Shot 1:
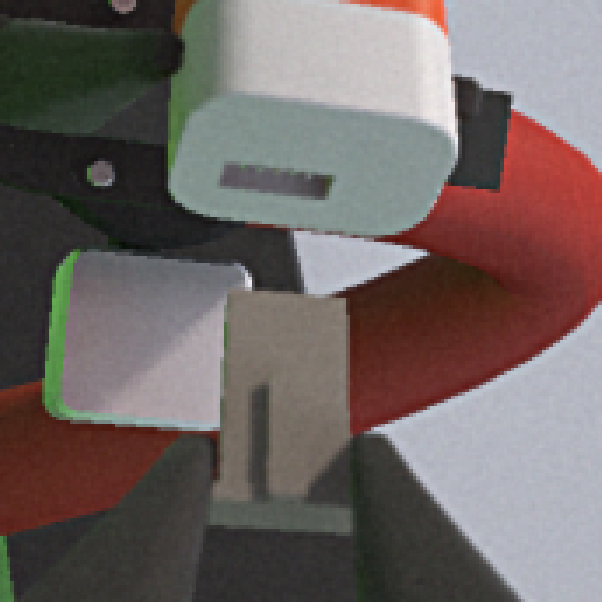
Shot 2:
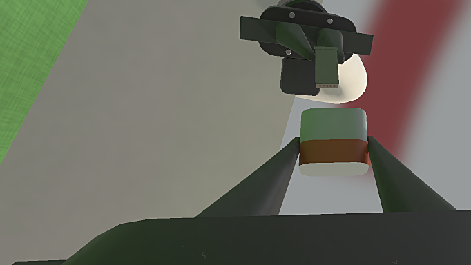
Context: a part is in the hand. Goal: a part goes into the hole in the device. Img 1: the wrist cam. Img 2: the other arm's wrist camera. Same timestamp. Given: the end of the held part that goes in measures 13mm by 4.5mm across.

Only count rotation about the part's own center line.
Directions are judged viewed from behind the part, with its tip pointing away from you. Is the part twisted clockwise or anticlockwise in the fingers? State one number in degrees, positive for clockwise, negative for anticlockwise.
+8
